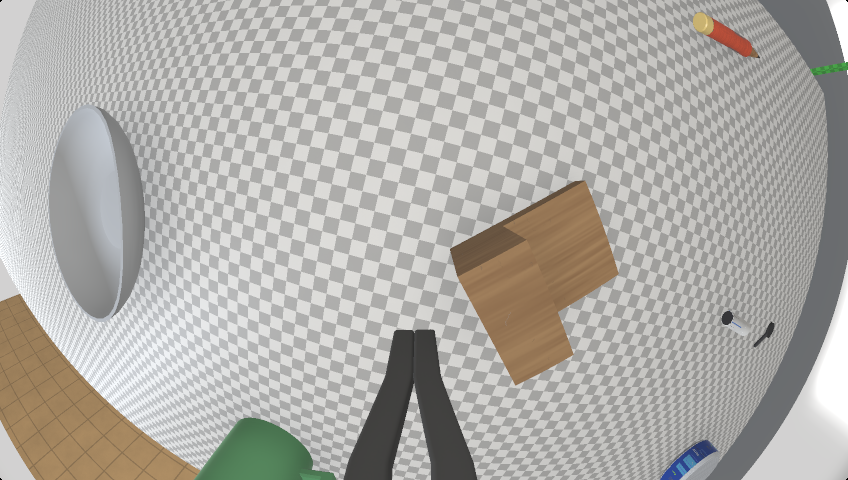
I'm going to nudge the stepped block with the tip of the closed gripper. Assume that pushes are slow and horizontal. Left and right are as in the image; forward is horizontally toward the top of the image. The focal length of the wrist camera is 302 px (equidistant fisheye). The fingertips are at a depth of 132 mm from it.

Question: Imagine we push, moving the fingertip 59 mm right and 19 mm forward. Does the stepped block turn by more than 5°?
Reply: No.

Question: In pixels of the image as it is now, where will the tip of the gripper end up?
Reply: (545, 294)

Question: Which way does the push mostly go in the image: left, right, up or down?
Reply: right

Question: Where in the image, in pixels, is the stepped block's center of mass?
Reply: (526, 282)
